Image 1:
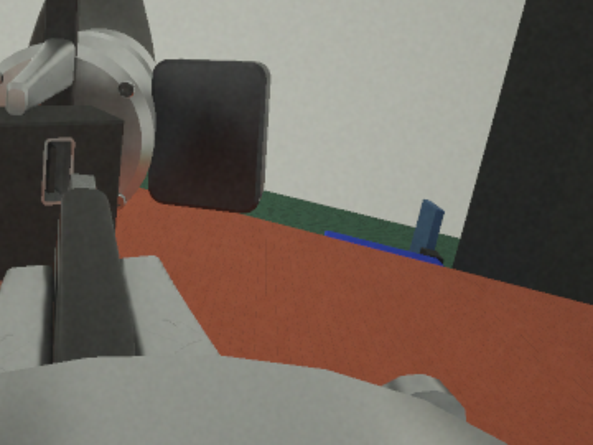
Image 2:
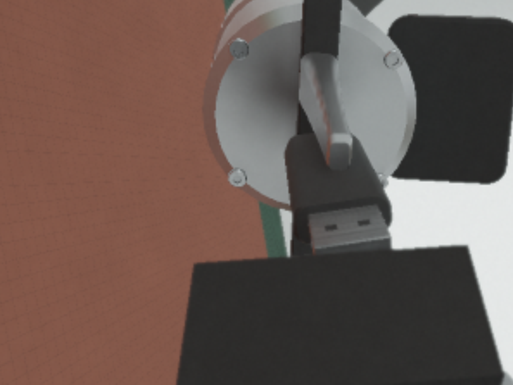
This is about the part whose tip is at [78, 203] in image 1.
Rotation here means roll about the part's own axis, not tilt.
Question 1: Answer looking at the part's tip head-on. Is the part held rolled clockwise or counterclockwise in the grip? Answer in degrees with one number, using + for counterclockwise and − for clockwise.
+10
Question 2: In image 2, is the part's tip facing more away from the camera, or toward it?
toward
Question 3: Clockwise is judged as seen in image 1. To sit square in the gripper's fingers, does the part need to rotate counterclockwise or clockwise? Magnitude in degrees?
10 deg counterclockwise
